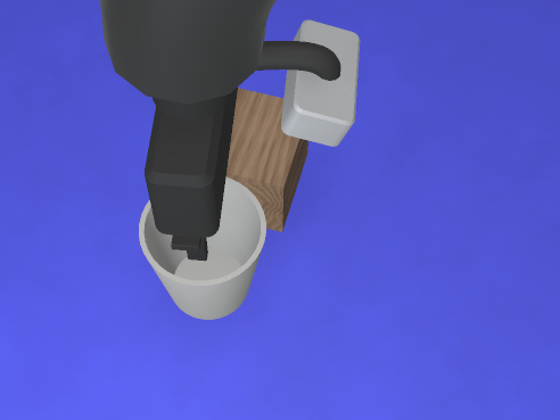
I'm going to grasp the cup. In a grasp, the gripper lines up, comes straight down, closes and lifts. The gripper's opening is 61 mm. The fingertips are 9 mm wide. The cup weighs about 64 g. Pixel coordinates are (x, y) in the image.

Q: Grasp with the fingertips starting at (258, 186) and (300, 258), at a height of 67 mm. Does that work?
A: No
